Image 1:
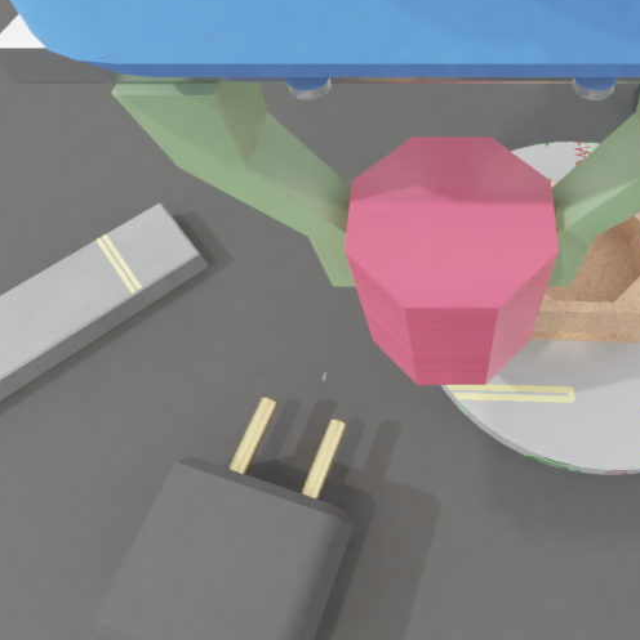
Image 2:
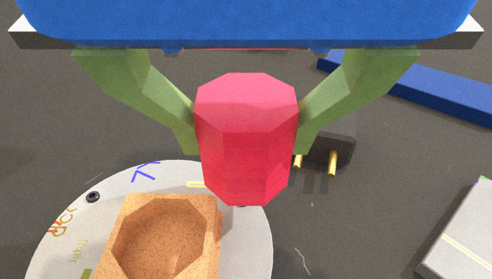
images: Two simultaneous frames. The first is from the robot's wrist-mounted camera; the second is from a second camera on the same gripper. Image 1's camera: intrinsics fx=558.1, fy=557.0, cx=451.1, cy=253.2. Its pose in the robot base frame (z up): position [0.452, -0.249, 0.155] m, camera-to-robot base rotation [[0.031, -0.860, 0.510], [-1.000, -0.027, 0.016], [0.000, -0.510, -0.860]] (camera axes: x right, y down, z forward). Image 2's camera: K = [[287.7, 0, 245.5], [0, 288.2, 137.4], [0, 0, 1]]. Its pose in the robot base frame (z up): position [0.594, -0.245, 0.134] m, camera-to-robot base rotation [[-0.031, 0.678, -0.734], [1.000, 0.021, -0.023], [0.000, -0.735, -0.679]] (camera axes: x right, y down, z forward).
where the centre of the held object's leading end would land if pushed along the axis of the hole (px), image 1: [451, 327]
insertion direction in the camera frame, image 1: [0.00, 0.51, 0.86]

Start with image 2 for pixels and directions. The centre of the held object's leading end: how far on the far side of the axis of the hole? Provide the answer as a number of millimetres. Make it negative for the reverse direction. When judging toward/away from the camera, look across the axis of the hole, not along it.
16.6

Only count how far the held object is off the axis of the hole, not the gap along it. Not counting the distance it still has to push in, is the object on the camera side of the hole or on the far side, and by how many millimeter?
On the far side, 16.6 mm.
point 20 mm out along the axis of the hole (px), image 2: [150, 207]
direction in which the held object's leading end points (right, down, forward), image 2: [0.00, 0.73, 0.68]
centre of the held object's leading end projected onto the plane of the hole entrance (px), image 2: [246, 185]
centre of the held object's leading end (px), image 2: [246, 172]
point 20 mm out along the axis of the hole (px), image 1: [594, 199]
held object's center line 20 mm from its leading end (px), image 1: [451, 270]
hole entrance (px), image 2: [161, 235]
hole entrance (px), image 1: [578, 242]

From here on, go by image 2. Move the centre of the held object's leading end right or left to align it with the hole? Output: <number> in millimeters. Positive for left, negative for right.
40.3

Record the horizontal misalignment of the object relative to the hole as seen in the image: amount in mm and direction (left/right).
40.3 mm right
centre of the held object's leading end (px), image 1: [451, 310]
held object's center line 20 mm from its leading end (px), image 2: [246, 140]
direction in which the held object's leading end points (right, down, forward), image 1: [0.00, 0.51, 0.86]

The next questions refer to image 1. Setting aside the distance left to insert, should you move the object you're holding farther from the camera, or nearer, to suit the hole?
Farther

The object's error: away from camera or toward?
Toward the camera.
